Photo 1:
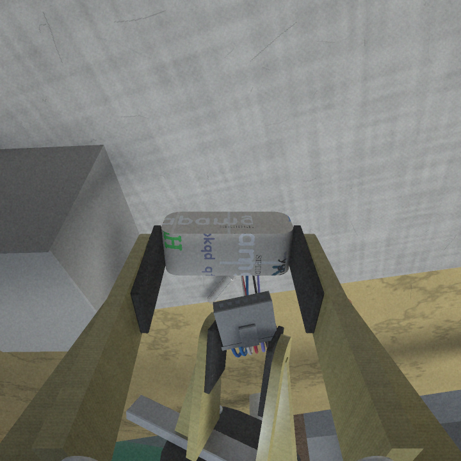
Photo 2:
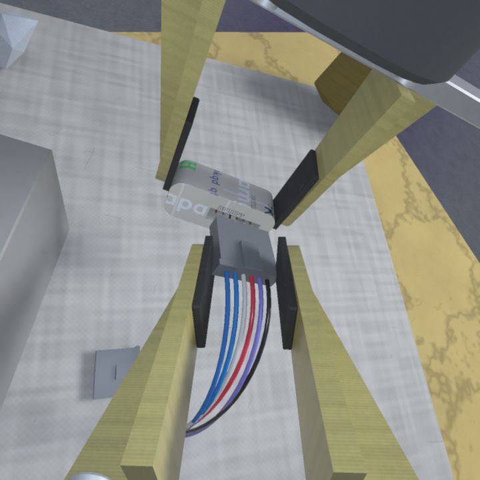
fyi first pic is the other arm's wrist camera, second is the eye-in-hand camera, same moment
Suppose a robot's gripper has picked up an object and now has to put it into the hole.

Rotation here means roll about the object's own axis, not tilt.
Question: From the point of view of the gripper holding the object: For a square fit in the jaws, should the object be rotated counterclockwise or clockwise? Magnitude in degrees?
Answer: 30° counterclockwise
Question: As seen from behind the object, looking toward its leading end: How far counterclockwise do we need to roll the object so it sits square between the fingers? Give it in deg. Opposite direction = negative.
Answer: 30
